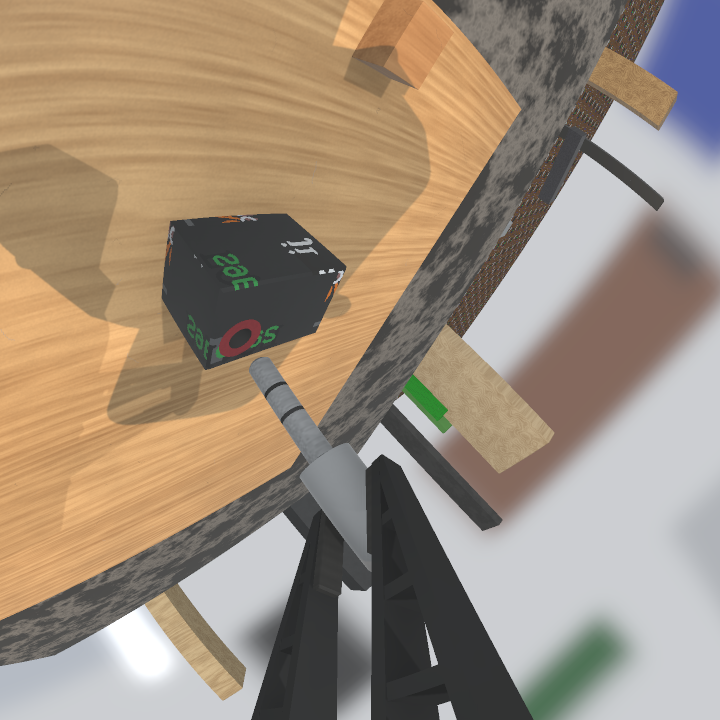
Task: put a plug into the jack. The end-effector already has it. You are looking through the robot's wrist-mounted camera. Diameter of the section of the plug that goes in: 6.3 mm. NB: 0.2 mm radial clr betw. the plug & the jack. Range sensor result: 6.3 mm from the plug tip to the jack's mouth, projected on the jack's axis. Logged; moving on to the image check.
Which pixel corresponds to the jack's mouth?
(240, 338)

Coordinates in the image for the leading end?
(258, 363)

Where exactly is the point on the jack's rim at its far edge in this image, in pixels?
(244, 344)

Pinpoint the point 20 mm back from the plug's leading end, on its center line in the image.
(300, 426)

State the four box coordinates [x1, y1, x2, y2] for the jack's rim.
[228, 328, 251, 348]

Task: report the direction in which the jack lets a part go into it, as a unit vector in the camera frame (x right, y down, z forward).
[-0.66, -0.69, 0.30]

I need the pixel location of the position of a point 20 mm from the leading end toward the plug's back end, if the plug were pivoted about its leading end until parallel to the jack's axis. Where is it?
(306, 423)

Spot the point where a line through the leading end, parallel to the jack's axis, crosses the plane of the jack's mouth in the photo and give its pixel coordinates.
(245, 346)

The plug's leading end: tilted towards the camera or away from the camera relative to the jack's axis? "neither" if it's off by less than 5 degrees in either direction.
neither

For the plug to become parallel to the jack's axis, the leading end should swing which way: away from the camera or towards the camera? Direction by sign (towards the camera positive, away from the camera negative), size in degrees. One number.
2.8

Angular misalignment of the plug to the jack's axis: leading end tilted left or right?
Right

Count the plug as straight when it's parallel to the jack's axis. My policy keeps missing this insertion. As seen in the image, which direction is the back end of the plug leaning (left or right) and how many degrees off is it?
Left, 4.3 degrees

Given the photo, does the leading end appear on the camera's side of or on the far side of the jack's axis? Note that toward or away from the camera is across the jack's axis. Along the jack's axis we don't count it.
Far side

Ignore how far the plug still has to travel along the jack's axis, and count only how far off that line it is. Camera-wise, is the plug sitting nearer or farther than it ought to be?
farther
